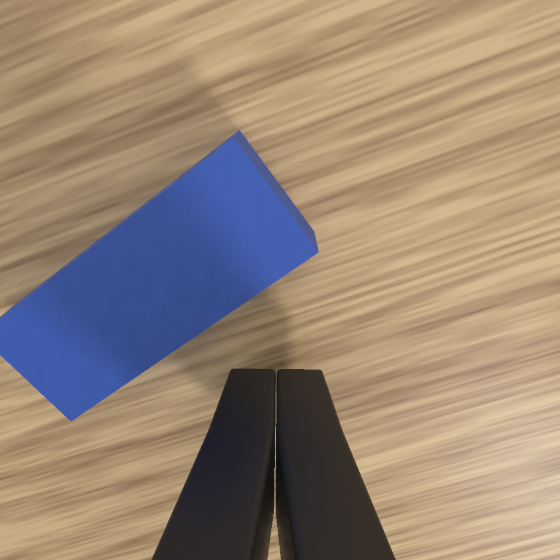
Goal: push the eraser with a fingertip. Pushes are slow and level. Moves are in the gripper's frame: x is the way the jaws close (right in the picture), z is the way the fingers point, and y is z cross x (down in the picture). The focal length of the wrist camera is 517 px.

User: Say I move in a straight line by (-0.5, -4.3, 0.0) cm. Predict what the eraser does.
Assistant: It slides, and turns counterclockwise by about 35° (seen from above).

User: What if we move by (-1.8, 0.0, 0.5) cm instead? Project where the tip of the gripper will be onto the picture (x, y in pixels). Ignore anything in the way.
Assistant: (190, 393)
